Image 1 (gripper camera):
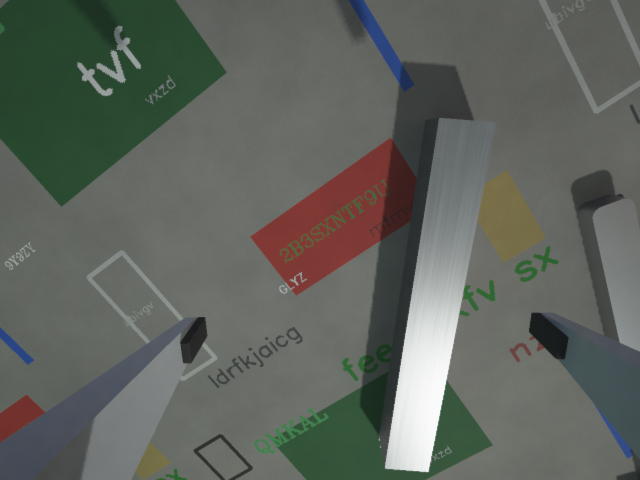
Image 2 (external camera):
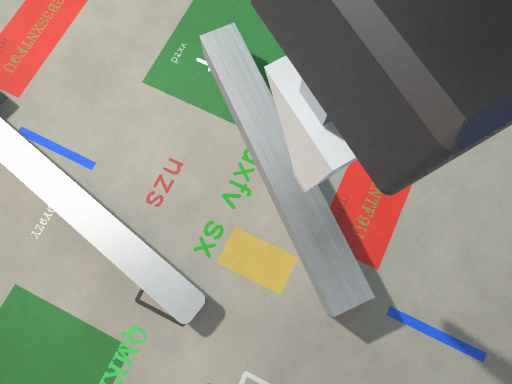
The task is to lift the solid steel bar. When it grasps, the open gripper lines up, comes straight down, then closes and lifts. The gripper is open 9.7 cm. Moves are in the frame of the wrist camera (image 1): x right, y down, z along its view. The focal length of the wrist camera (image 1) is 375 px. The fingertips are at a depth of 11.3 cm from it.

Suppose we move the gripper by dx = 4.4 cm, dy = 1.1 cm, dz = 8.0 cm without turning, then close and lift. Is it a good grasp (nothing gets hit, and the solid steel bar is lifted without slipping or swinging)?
Yes

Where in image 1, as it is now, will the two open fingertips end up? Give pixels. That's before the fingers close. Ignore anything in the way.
[339, 312] and [528, 309]
